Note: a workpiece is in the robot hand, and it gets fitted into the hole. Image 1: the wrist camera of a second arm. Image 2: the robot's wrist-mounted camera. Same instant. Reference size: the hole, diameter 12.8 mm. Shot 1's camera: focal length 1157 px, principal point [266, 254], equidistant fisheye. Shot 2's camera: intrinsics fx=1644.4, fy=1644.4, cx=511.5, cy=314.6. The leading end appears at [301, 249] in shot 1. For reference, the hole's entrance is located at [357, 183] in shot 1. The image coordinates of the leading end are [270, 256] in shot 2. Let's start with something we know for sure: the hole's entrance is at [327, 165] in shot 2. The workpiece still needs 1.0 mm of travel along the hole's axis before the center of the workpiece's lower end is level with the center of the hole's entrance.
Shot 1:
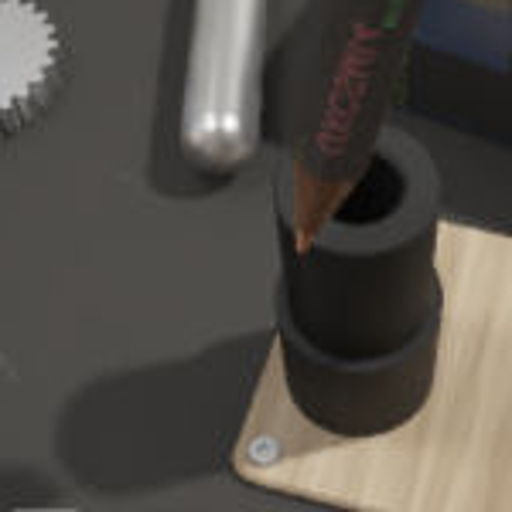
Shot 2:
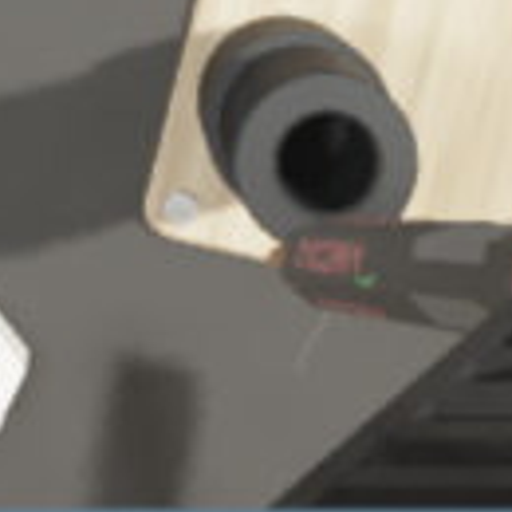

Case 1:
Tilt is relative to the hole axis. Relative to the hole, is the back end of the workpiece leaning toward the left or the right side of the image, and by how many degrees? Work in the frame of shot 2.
Toward the right side, 15 degrees
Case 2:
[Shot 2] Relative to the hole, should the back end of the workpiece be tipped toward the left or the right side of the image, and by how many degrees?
Toward the left side, 15 degrees
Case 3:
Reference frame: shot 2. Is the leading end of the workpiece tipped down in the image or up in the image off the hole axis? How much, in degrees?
down, 10°
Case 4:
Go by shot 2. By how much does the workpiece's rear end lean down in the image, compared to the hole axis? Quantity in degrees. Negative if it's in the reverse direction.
-10
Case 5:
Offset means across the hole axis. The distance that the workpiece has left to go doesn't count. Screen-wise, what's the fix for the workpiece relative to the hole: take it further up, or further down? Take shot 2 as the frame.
Take it further up on the screen.
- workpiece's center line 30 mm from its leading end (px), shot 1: [353, 81]
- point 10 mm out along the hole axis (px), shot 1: [356, 140]
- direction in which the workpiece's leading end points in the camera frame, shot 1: [-0.18, 0.65, 0.74]
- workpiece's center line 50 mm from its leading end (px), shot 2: [434, 273]
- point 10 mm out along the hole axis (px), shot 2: [337, 179]
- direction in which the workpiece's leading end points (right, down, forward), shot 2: [-0.46, -0.06, 0.89]
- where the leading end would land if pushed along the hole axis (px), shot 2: [269, 254]
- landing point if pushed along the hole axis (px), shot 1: [301, 253]
